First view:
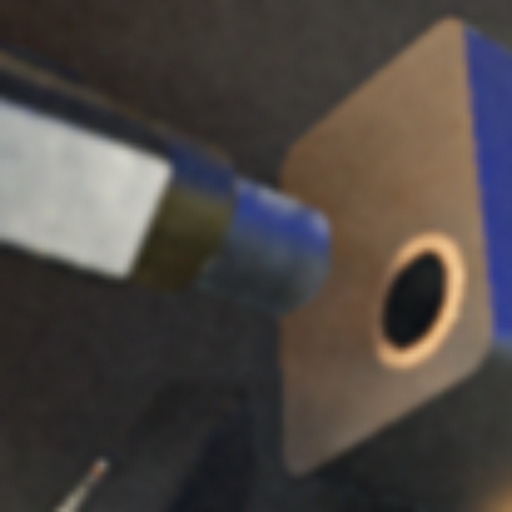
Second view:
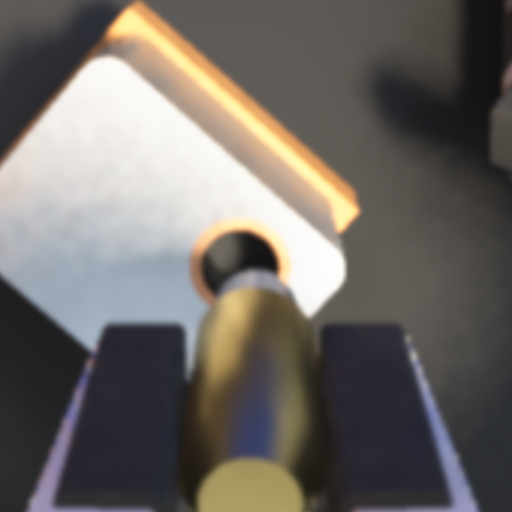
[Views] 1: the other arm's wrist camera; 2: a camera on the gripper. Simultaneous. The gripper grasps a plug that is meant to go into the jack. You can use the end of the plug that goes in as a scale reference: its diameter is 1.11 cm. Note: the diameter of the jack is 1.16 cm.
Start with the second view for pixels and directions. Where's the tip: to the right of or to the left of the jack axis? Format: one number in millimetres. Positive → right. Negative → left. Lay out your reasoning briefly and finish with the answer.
Tip at x=256, y=307, jack at x=240, y=267
Gap along the axis ≈ 15.4 mm
Pushed straight in, it lands at x=258, y=272
Its miss has a component of 18.3 px right
Scale that way ≈ 6.96 px/mm
Offset = 18.3 / 6.96 = 2.6 mm
Answer: +2.6
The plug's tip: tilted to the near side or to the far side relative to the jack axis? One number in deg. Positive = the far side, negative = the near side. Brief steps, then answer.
If it were straight, the plug would be seen about 19° from end-on
It's seen about 19° from end-on
Its tail end leans 19 - 19 = 0°
Answer: 0
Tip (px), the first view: x=307, y=267
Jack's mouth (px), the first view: x=415, y=300
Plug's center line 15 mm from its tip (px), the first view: x=181, y=217
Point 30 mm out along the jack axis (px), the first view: x=178, y=203
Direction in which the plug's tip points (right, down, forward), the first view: [0.68, 0.30, 0.67]
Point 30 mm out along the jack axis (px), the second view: x=233, y=340
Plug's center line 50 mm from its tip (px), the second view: x=251, y=478
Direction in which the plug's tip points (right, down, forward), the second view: [0.01, -0.29, 0.96]
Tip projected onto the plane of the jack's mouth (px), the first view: x=424, y=314
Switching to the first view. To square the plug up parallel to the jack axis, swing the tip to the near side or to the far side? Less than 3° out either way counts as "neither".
neither
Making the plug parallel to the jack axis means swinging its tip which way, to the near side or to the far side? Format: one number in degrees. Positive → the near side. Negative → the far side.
0
